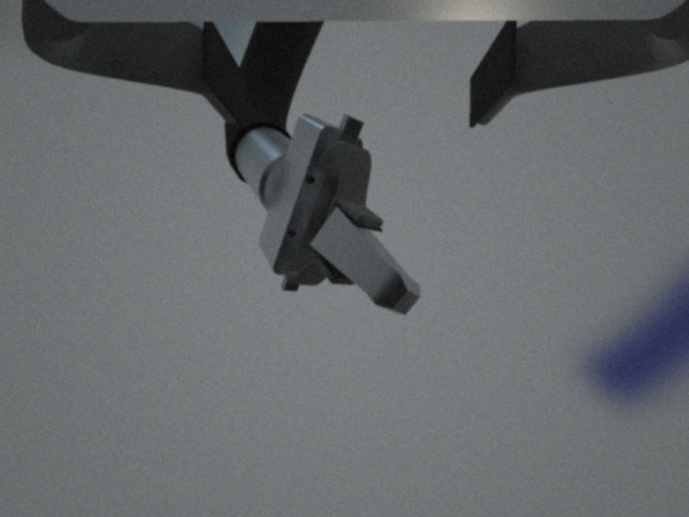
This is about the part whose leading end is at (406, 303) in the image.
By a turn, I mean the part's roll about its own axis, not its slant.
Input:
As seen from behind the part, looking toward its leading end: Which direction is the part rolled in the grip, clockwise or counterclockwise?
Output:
Counterclockwise
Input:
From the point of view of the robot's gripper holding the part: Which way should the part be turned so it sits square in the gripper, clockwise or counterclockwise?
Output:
Clockwise
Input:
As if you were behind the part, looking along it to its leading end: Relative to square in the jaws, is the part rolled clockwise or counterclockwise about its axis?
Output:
Counterclockwise
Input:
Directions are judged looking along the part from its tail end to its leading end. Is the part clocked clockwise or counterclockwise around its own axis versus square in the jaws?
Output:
Counterclockwise
